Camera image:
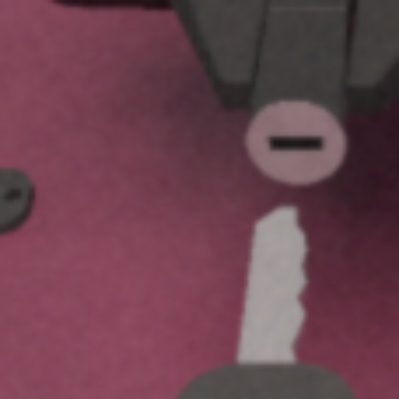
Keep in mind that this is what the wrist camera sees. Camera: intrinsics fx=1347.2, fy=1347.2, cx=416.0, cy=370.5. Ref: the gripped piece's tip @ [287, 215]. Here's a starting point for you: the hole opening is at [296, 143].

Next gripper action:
It's lined up and straight, so guide it straight in.
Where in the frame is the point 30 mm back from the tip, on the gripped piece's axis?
[269, 384]
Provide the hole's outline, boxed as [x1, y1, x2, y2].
[268, 135, 323, 150]
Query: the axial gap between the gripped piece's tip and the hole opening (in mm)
16.0 mm
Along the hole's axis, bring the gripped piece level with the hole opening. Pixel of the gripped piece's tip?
[295, 143]
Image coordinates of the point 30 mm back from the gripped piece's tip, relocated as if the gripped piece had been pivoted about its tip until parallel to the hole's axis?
[267, 383]
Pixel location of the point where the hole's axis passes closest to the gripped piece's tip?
[287, 215]
